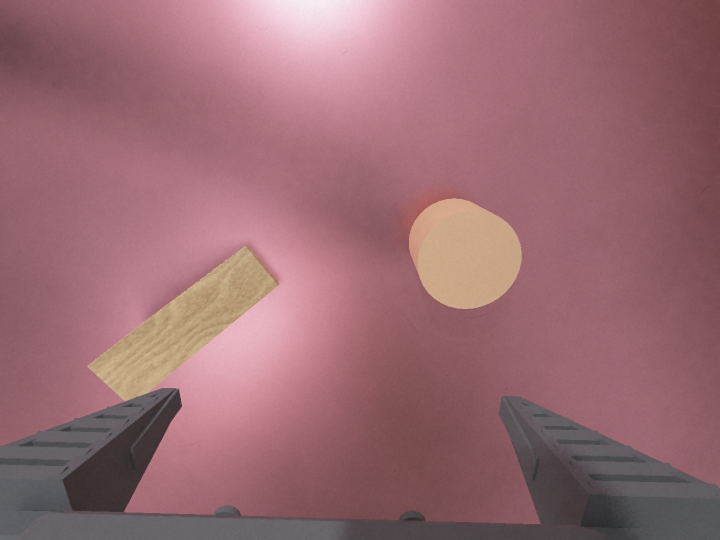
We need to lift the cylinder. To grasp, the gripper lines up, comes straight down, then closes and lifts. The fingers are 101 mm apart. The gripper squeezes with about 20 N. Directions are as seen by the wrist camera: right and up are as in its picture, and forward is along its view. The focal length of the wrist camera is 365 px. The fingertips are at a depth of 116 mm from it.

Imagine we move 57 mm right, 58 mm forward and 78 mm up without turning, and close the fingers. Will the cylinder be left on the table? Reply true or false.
true
